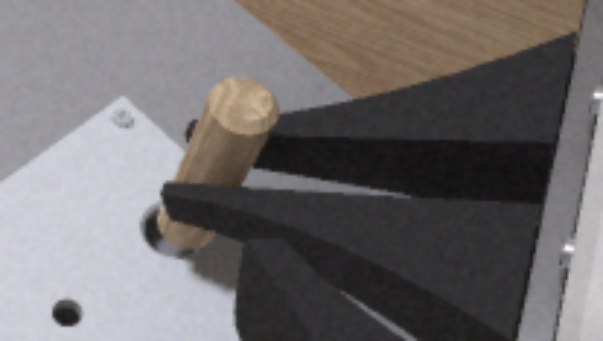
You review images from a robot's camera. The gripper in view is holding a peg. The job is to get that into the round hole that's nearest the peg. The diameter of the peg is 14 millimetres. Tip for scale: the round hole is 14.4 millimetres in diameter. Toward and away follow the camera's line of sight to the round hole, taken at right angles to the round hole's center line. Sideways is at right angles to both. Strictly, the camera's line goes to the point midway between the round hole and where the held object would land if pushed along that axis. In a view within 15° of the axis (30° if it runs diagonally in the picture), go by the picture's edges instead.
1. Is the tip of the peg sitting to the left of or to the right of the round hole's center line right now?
Right

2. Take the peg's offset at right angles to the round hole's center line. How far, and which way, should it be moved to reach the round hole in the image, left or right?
2.3 mm left

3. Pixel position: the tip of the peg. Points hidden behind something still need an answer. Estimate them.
(184, 227)

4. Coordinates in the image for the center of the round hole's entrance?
(173, 229)

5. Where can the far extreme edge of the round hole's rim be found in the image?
(183, 206)

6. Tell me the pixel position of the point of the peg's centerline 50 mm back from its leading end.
(245, 101)

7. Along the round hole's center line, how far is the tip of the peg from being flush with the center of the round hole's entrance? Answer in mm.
2.7 mm

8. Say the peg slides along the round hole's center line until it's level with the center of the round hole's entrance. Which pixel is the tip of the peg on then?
(182, 233)

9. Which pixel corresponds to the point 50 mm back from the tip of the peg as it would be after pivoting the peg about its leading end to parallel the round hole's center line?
(237, 102)

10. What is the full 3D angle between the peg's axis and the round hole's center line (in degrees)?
2 degrees
